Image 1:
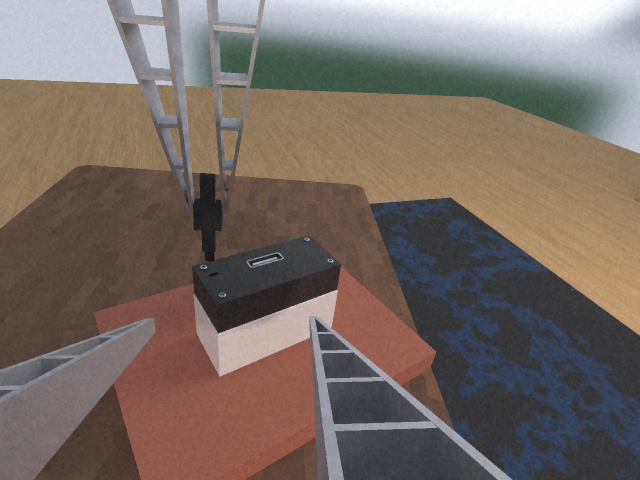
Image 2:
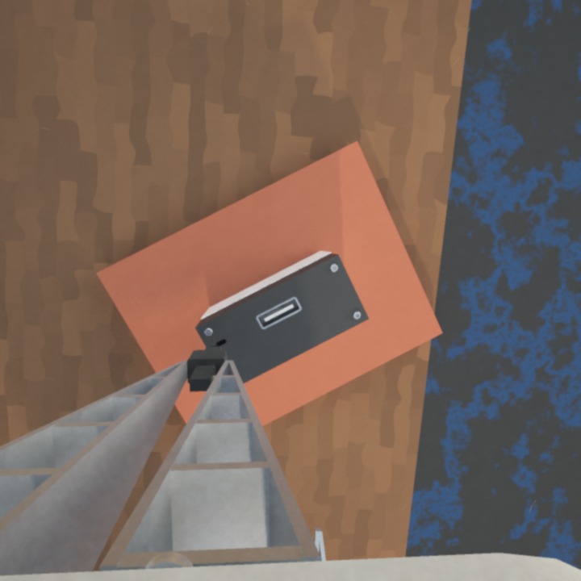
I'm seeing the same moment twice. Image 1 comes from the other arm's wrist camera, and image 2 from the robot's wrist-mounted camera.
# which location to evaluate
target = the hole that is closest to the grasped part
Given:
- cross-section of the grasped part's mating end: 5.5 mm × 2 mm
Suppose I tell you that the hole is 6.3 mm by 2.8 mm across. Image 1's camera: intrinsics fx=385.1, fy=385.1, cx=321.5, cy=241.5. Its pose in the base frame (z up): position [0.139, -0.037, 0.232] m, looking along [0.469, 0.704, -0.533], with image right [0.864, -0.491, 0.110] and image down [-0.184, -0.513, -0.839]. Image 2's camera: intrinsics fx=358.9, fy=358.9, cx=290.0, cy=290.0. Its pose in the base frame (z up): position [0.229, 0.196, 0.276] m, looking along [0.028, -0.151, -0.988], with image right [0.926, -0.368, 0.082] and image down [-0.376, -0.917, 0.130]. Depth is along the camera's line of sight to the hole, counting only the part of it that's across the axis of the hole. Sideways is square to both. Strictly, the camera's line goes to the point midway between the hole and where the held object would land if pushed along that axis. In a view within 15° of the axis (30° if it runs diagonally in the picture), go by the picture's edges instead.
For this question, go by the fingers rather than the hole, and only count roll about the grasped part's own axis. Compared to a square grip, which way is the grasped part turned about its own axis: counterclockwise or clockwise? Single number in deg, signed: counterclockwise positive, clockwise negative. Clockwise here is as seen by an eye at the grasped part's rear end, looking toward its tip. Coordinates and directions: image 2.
+0.1
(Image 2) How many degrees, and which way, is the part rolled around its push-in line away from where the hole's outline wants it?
27.0° clockwise.
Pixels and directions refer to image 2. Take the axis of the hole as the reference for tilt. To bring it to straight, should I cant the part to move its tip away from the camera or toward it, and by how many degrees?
Tip toward the camera, 2.1°
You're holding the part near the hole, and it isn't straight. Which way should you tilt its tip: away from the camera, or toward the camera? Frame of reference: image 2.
toward
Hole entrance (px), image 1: (213, 274)
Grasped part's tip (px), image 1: (209, 260)
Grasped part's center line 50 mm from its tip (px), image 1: (207, 183)
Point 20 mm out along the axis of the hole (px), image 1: (211, 247)
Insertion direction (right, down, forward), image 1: [-0.11, 0.84, 0.53]
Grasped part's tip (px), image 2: (215, 347)
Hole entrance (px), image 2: (221, 342)
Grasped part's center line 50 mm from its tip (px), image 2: (201, 380)
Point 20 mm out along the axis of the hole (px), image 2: (216, 353)
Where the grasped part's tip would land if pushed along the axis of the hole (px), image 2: (217, 342)
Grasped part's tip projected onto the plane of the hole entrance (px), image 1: (210, 274)
